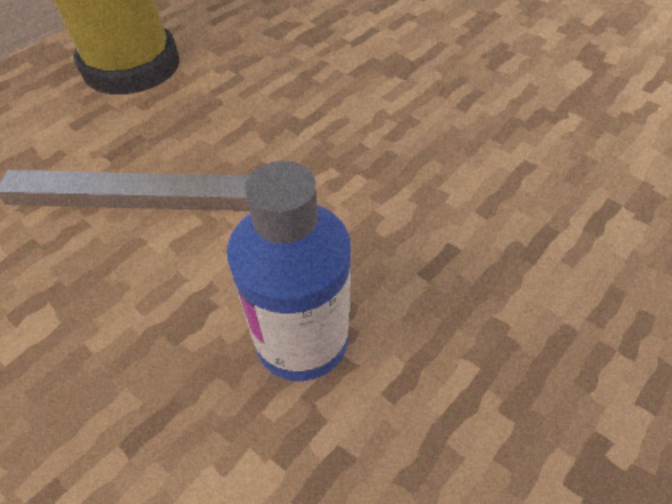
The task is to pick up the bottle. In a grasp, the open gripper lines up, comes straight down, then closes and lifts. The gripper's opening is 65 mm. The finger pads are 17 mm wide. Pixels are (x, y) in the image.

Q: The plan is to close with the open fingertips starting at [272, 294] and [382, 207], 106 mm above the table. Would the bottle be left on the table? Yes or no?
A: Yes
